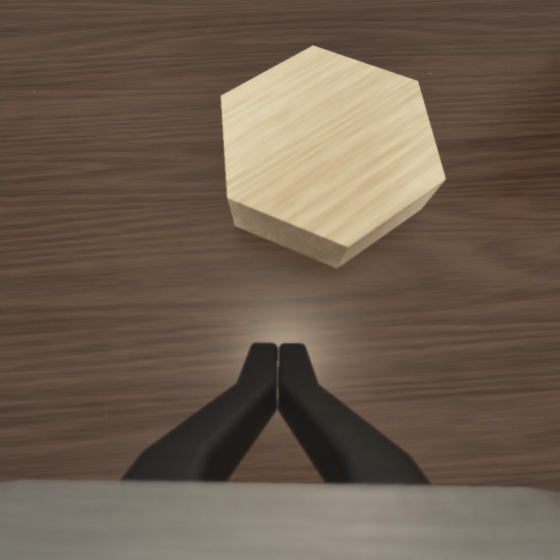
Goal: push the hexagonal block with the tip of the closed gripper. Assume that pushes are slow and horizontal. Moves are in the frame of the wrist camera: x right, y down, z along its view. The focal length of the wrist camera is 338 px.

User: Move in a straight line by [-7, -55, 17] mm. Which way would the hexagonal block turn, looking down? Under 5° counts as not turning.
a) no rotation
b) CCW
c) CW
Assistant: c

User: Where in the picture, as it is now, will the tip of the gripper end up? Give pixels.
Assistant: [261, 204]

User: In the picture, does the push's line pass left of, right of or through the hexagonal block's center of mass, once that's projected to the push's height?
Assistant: Left of it
